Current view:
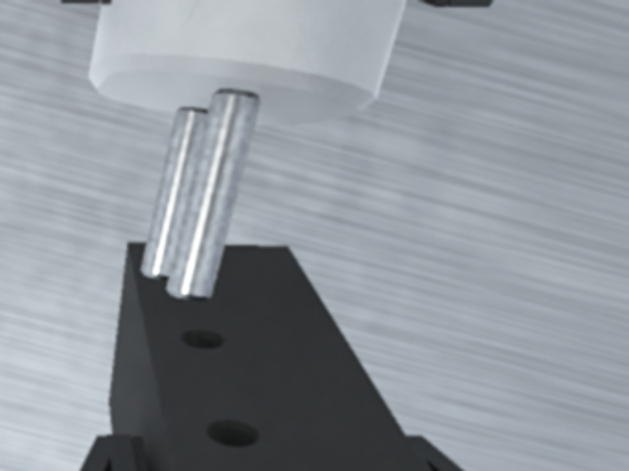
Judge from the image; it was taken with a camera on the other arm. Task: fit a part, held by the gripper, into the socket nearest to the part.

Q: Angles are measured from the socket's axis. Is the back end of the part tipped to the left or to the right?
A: right
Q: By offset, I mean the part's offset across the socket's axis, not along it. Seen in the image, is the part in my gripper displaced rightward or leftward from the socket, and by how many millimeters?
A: Leftward, 3 mm
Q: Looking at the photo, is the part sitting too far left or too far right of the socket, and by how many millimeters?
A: Too far left, 3 mm
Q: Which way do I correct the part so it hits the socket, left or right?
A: right
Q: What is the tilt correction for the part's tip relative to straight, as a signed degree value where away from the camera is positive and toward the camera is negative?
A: +17°
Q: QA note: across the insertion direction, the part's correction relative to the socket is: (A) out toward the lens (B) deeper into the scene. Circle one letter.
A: B
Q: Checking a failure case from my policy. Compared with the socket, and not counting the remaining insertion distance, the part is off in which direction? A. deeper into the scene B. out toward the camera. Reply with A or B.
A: B
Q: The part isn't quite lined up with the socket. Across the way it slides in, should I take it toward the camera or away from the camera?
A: away
